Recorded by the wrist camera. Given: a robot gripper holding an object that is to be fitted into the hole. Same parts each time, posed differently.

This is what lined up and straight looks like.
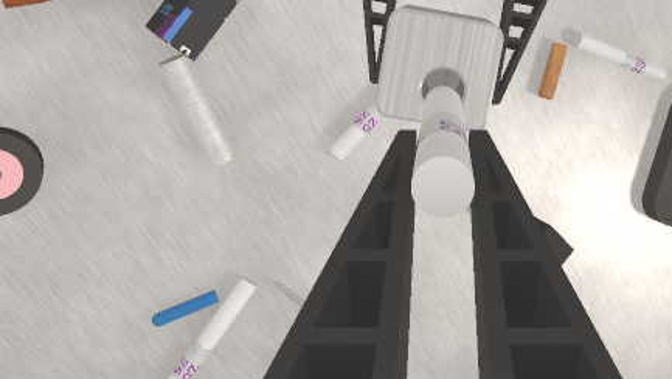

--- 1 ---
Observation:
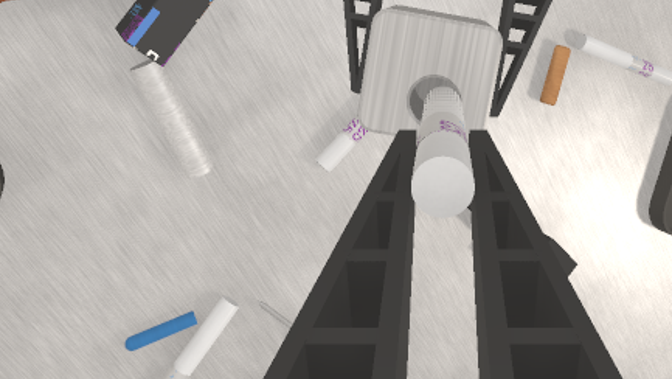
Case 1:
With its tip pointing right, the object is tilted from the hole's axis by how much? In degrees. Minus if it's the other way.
0

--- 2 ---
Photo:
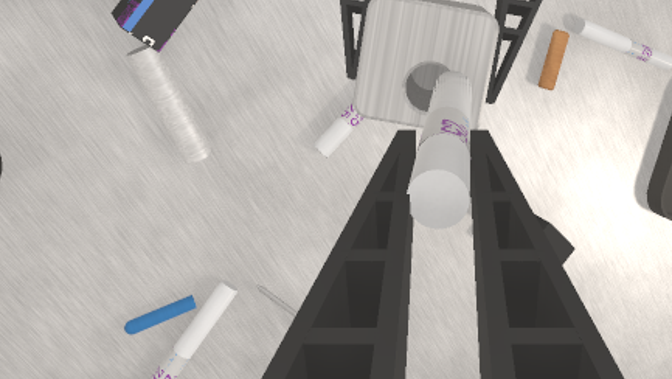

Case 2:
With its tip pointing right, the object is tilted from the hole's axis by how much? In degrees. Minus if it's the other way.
3

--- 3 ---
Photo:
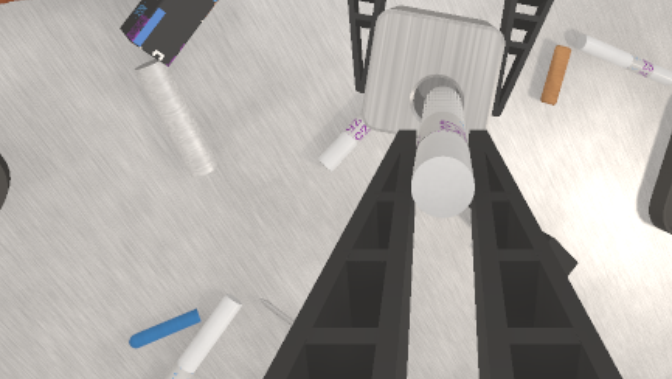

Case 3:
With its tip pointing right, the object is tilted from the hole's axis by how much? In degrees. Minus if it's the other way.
0

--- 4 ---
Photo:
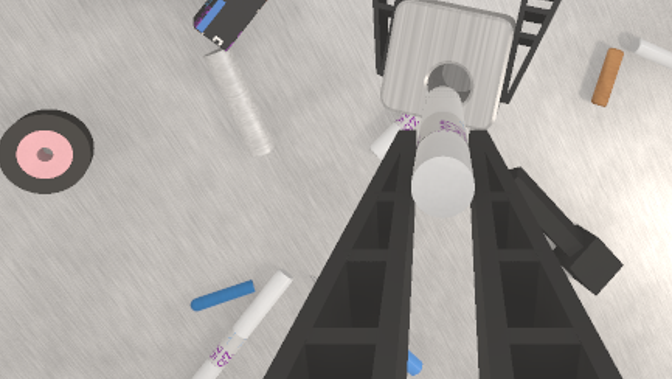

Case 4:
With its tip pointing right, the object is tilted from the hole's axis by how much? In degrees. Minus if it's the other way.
-8

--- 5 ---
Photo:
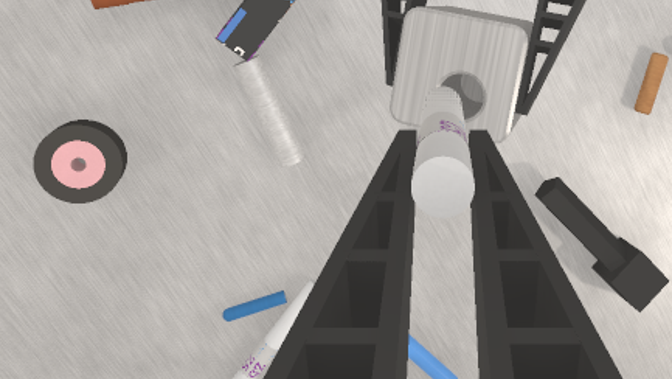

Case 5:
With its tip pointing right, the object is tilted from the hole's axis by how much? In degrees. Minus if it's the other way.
-12

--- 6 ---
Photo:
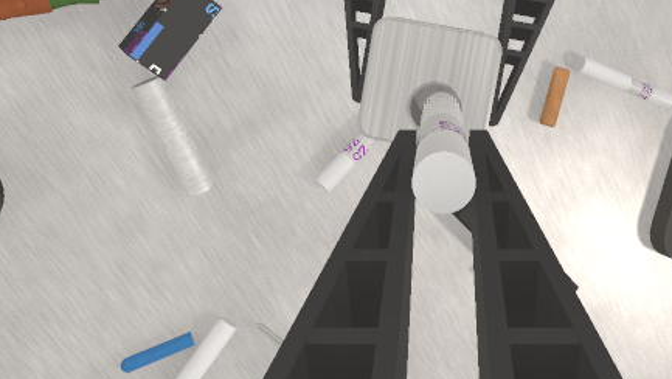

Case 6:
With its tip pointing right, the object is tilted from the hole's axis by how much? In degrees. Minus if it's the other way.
0

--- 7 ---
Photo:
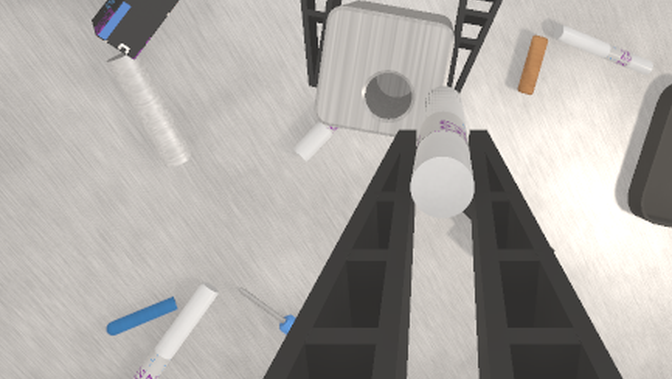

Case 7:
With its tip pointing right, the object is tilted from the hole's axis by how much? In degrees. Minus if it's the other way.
0
